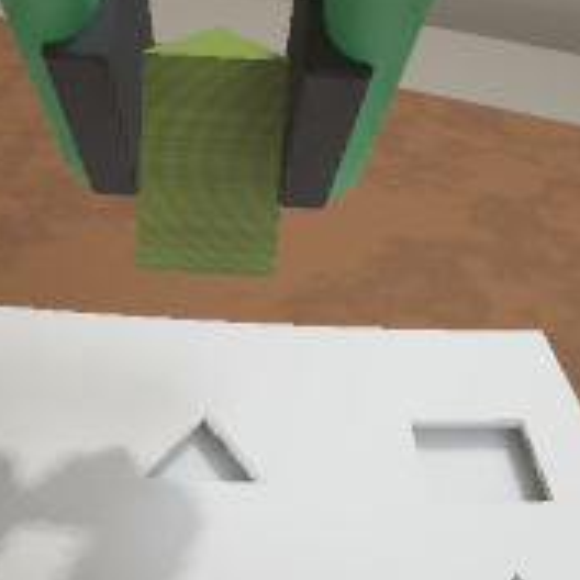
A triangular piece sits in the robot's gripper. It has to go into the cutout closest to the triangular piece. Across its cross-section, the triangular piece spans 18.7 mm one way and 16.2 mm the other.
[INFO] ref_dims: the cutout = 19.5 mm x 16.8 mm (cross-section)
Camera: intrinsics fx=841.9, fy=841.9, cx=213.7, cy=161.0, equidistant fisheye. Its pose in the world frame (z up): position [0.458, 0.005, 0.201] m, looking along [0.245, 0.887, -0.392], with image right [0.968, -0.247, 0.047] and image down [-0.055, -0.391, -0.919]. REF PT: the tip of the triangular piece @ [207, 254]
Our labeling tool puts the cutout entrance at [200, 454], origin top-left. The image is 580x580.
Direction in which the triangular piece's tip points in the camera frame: [-0.05, 0.92, 0.39]
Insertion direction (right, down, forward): [-0.05, 0.92, 0.39]
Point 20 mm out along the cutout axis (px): [205, 362]
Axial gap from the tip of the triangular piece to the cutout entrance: 42 mm
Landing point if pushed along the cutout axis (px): [196, 469]
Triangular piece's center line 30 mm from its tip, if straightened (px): [217, 47]
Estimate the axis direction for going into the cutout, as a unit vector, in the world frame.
[0.00, 0.00, -1.00]
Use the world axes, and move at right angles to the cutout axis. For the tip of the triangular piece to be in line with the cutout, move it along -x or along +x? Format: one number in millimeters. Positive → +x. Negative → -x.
+2
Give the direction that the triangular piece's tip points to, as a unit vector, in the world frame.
[0.00, 0.00, -1.00]
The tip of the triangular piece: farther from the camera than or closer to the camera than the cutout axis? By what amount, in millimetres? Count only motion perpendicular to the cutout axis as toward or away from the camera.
Closer, 4 mm
